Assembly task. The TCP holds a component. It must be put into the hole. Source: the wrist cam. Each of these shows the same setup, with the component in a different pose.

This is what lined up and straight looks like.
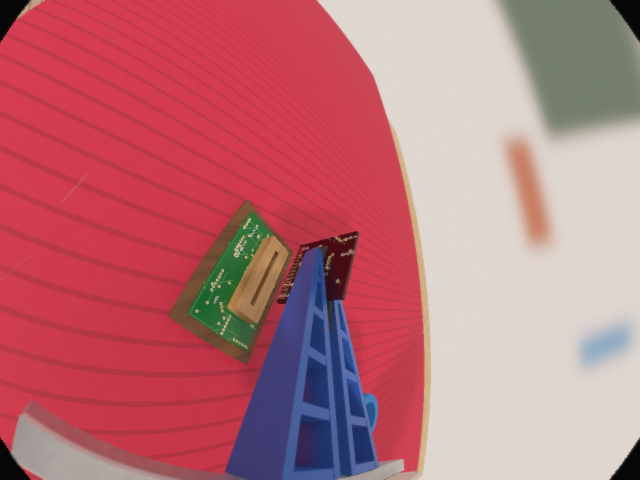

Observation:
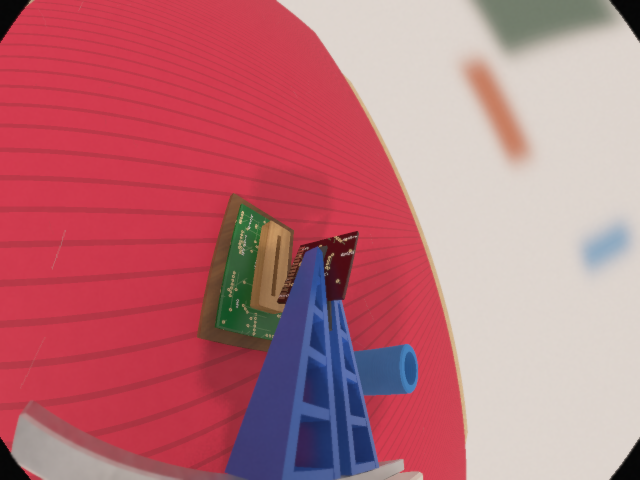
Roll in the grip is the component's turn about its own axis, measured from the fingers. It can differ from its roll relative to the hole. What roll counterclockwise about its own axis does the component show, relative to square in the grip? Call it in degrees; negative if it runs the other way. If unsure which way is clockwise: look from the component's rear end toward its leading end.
0
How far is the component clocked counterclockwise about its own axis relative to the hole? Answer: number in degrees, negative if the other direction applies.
-17
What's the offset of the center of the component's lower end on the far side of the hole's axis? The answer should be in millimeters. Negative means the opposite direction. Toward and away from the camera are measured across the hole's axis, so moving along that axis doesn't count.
-3.5
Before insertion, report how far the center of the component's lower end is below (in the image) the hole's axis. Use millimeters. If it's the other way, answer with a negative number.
+6.1
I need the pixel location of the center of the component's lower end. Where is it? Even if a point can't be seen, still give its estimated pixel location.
(290, 272)
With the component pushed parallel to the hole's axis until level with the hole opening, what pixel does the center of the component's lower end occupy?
(276, 277)
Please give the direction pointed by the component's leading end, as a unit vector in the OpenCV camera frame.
[-0.81, 0.21, 0.54]

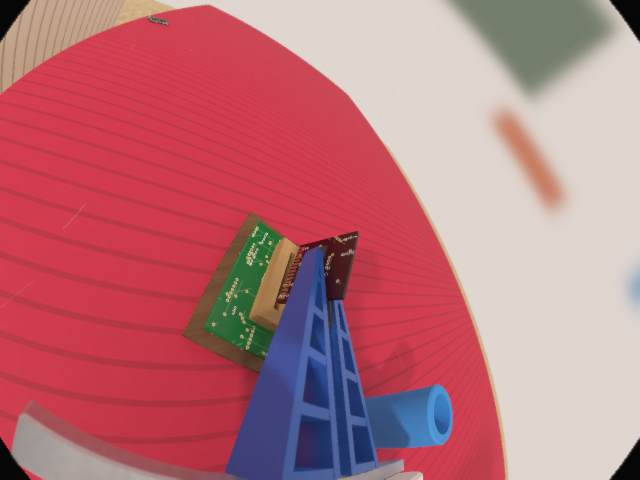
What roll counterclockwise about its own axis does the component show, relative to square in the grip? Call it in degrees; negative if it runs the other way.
0
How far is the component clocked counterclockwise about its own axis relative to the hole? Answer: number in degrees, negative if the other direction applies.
0
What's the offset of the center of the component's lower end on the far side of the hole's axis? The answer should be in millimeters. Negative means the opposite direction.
+2.1
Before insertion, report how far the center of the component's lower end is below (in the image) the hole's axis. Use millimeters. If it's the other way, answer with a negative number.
-1.0
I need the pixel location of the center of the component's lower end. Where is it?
(290, 272)
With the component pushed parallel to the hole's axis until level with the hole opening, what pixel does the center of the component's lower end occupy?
(286, 275)
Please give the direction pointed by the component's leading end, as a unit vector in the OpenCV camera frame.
[-0.81, 0.21, 0.54]

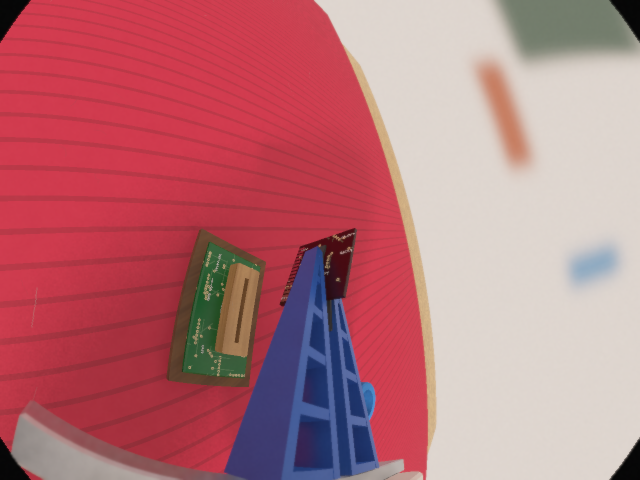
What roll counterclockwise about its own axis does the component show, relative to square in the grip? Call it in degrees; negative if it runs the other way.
+2
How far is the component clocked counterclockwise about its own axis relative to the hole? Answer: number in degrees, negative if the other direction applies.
-16
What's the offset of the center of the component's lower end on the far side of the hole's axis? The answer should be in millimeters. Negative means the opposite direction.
+10.5
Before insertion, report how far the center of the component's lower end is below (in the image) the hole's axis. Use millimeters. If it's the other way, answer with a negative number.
-14.7
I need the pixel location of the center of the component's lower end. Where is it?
(291, 274)
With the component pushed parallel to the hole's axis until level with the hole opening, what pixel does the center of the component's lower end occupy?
(254, 280)
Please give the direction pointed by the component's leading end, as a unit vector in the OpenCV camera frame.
[-0.79, 0.27, 0.56]

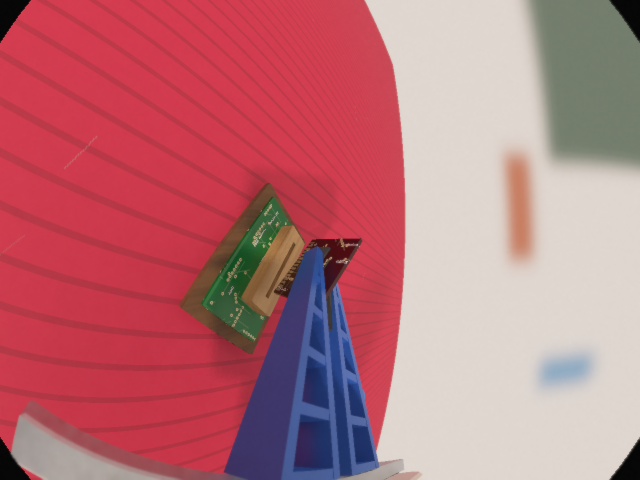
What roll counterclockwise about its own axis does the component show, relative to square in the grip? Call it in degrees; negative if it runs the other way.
-1
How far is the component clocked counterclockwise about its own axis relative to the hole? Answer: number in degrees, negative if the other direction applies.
-1
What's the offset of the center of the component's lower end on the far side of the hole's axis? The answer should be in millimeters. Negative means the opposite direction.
+0.9
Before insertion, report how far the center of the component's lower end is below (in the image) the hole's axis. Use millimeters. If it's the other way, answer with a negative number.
-1.9
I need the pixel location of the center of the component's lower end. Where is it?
(294, 265)
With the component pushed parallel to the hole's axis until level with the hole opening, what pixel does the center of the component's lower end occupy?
(282, 264)
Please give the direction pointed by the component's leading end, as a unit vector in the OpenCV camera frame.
[-0.64, 0.01, 0.77]

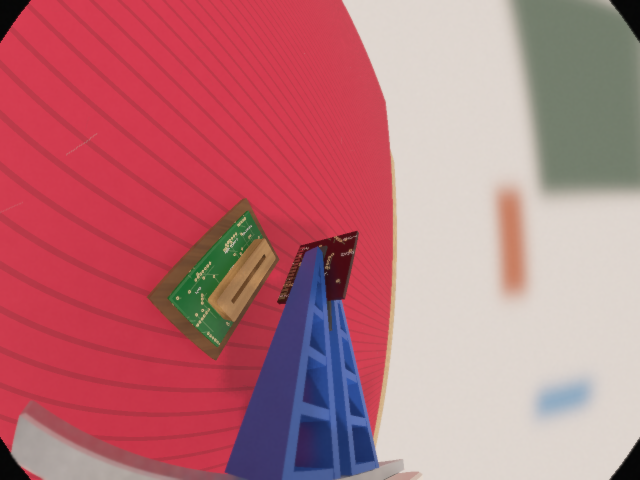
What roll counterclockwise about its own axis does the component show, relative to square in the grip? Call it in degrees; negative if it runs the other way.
0
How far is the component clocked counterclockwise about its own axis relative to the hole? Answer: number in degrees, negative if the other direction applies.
+8
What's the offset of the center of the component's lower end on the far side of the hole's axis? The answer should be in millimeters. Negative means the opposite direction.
+2.5
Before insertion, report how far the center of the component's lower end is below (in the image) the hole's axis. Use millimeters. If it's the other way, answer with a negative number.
-2.7
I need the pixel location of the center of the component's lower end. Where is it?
(290, 272)
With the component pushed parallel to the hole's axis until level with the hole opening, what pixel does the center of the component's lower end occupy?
(253, 272)
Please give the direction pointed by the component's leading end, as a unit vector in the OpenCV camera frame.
[-0.81, 0.21, 0.54]

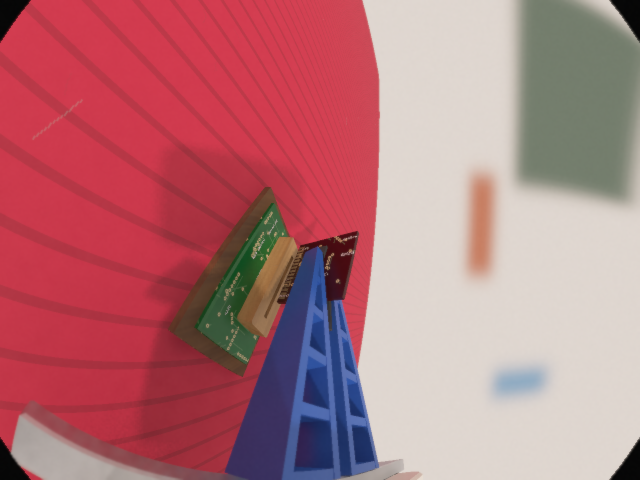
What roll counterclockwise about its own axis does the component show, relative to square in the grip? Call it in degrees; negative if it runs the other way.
0
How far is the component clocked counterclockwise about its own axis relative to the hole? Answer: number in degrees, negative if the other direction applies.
+1
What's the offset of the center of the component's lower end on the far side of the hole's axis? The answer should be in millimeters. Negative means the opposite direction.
+4.6
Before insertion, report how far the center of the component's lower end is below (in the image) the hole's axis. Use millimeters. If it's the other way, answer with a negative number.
-6.0
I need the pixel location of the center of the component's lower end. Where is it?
(290, 272)
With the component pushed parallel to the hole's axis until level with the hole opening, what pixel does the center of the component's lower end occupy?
(286, 272)
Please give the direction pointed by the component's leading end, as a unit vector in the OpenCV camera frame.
[-0.81, 0.21, 0.54]

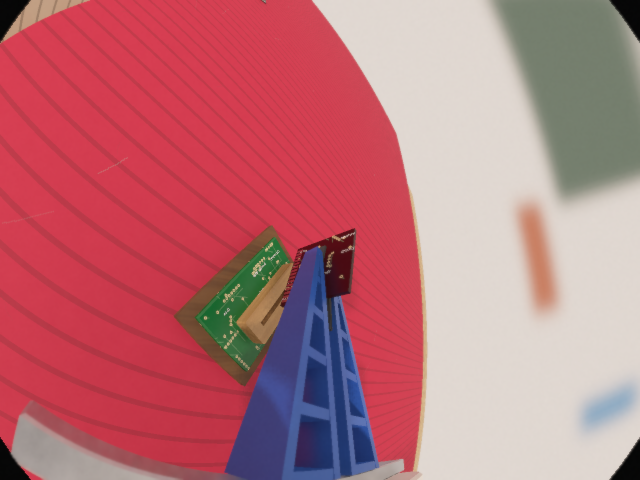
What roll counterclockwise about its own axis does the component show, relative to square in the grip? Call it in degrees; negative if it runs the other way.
0
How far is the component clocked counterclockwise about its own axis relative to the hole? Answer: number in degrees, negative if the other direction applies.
+15
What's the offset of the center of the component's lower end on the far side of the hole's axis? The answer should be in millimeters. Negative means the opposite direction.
-4.3
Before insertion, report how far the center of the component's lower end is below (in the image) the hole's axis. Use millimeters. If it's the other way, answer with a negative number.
-10.7
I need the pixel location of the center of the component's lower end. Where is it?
(290, 275)
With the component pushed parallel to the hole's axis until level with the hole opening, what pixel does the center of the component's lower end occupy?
(270, 279)
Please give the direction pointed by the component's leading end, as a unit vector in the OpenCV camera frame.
[-0.82, 0.31, 0.48]
